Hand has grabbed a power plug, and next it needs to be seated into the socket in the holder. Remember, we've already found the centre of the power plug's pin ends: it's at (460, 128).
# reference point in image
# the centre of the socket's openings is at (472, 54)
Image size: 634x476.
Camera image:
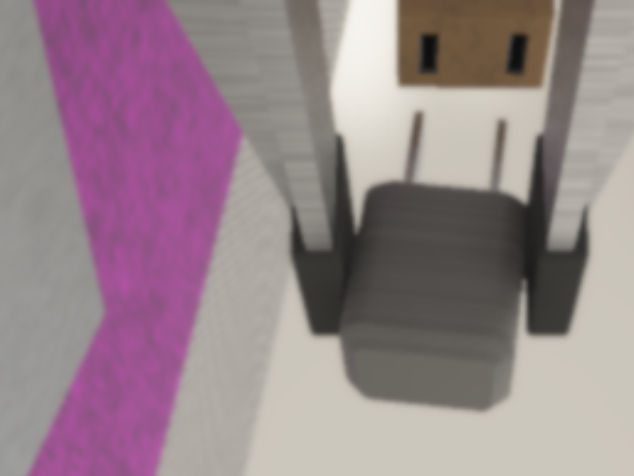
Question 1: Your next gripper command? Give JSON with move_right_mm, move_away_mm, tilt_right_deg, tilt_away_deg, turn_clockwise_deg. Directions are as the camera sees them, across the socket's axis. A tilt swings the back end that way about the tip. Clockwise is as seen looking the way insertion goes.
{"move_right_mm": 2.1, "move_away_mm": -12.0, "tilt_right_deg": 8, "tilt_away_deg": 2, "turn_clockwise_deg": 2}
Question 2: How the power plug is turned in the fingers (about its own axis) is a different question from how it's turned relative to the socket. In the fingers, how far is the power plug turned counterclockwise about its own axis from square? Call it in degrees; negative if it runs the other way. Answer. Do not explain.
0
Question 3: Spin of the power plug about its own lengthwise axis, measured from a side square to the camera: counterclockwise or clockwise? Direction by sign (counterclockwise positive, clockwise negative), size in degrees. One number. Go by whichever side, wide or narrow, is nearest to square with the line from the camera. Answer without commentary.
5
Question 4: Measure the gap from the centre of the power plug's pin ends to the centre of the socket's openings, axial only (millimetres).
3 mm
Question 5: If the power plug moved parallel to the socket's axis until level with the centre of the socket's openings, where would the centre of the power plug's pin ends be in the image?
(460, 114)
